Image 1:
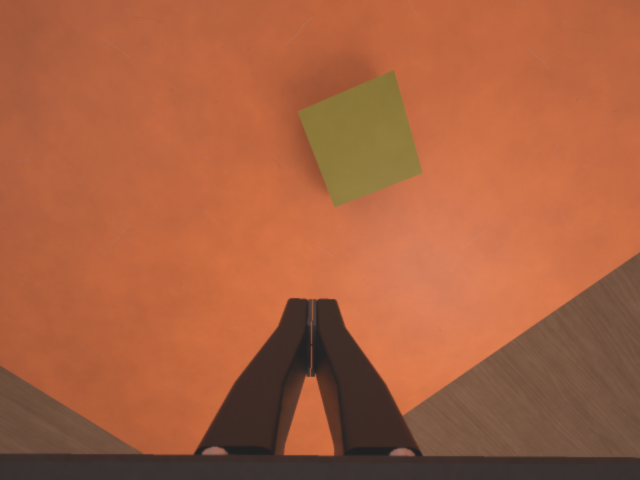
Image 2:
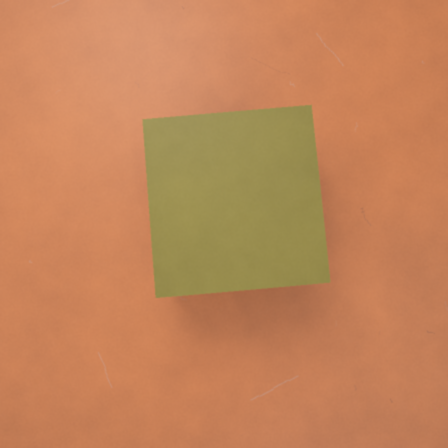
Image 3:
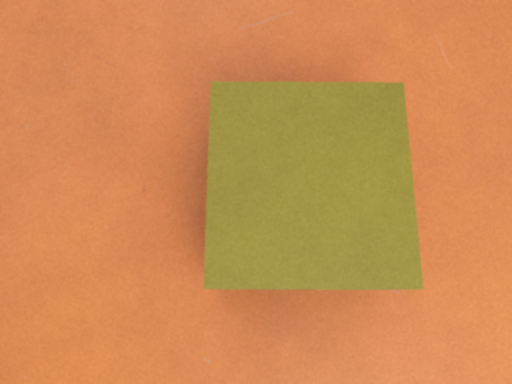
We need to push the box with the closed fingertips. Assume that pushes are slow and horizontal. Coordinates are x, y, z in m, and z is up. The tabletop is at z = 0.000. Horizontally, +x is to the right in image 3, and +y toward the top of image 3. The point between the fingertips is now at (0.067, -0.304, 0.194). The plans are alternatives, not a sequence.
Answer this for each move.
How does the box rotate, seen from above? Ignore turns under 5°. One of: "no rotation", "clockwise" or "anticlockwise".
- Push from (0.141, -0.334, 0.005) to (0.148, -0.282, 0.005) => anticlockwise
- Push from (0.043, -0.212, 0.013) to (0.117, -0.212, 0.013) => clockwise
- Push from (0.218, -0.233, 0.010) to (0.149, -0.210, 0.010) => anticlockwise
